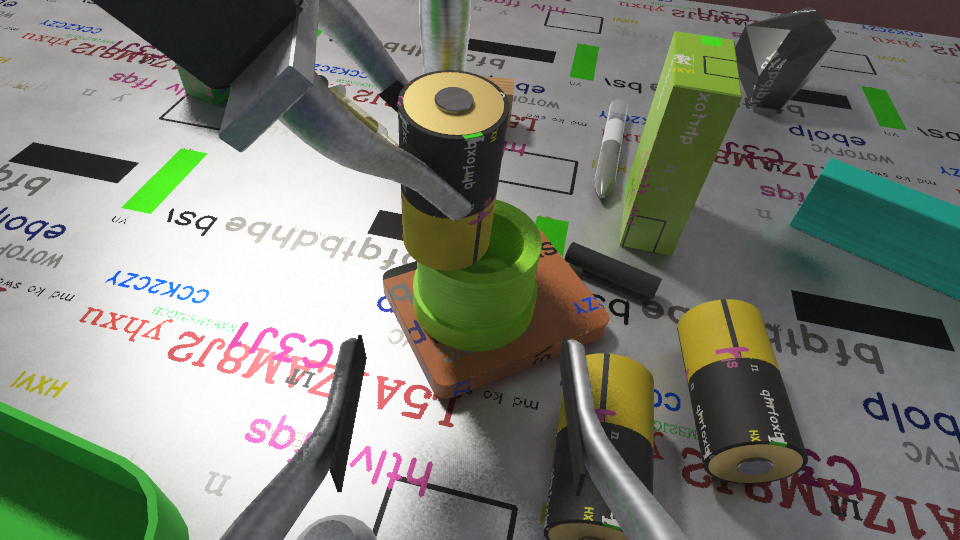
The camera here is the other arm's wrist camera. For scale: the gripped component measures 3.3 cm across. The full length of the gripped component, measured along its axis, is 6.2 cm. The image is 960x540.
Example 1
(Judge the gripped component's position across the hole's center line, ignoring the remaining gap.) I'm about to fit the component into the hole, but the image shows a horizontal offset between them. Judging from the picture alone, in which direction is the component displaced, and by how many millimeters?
Left, 12.6 mm.
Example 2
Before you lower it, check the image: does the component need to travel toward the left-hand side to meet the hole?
No
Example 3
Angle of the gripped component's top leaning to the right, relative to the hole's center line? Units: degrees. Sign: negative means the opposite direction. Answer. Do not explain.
1
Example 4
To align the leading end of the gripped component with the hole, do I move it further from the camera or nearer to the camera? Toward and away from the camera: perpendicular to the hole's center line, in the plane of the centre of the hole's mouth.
further
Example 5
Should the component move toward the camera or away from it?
away
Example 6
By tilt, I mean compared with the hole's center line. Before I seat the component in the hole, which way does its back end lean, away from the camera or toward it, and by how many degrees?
Toward the camera, by 6 degrees.
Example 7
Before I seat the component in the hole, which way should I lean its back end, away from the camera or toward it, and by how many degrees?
Away from the camera, by 6 degrees.
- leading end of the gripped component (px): (446, 236)
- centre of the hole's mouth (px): (479, 237)
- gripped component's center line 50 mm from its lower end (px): (452, 131)
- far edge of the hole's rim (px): (479, 207)
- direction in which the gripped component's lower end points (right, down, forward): [-0.07, 0.60, 0.80]
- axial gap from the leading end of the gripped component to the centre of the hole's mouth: 1.6 mm
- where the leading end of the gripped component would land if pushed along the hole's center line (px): (446, 239)
